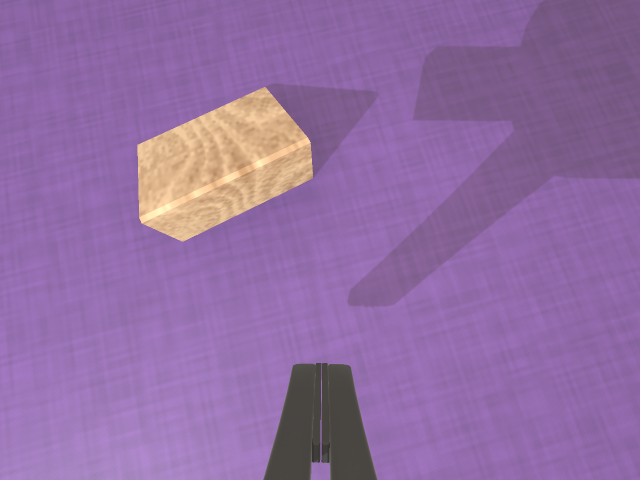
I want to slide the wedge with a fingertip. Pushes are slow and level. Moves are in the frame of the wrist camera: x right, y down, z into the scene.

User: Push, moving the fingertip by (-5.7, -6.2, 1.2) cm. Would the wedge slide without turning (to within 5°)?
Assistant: No

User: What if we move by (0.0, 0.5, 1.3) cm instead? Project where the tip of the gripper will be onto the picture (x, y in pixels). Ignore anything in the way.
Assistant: (321, 370)

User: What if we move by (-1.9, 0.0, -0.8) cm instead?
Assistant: (250, 380)
